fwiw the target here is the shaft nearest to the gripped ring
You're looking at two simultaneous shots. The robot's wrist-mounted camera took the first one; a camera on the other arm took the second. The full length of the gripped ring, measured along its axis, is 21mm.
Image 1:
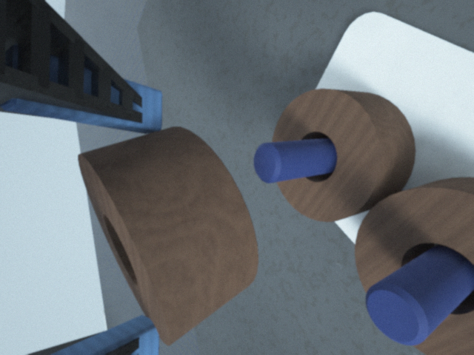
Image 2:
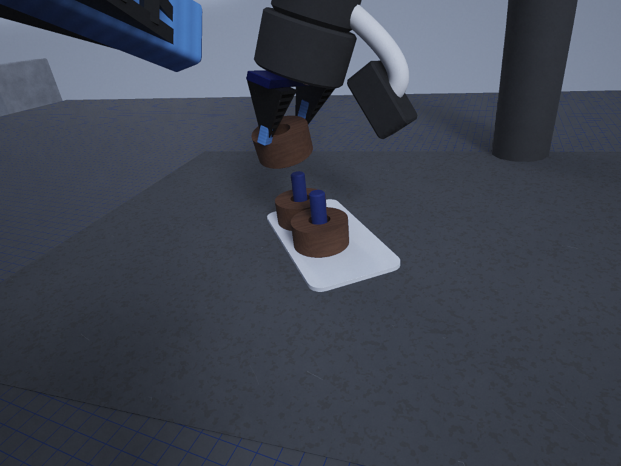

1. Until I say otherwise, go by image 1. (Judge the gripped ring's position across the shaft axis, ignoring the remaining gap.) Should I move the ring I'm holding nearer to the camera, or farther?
I should move it nearer.

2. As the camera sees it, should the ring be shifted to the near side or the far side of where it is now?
the near side

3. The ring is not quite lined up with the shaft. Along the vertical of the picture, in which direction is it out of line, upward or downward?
Downward

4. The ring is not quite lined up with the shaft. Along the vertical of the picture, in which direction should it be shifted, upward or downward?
Upward

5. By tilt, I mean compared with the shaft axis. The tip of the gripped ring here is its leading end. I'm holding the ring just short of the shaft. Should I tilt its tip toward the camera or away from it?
Away from the camera.

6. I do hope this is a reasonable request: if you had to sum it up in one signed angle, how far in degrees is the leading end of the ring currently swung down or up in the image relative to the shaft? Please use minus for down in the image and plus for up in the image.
+13.8°

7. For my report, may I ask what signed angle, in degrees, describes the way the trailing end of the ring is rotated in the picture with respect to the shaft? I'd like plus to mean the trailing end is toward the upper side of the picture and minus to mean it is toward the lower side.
-13.8°
